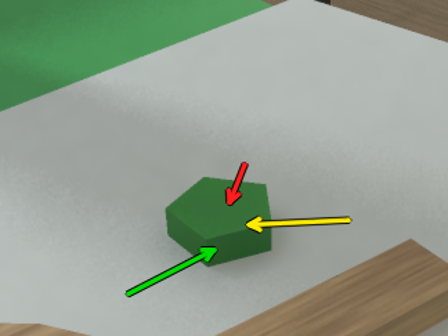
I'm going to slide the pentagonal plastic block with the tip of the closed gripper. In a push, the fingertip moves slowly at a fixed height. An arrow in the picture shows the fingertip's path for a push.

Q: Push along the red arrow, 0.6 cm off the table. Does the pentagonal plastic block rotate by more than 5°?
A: No.
